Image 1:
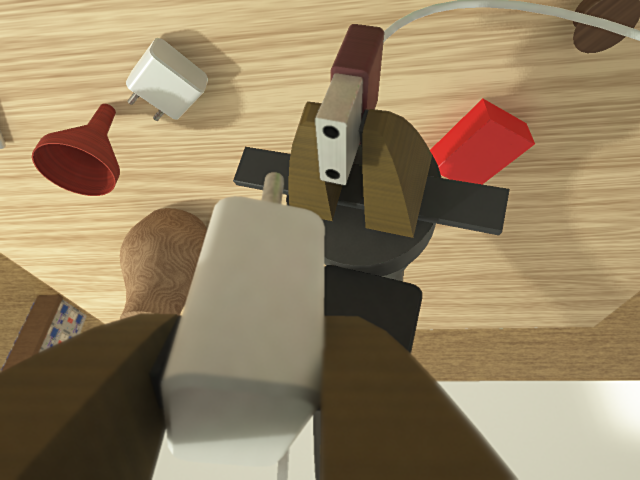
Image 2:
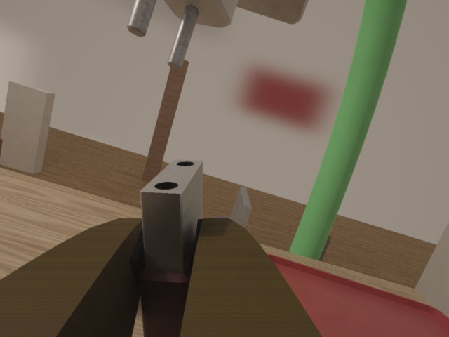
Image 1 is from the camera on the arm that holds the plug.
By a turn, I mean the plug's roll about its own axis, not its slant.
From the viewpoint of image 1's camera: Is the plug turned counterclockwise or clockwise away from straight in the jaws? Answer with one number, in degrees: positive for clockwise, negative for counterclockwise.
14
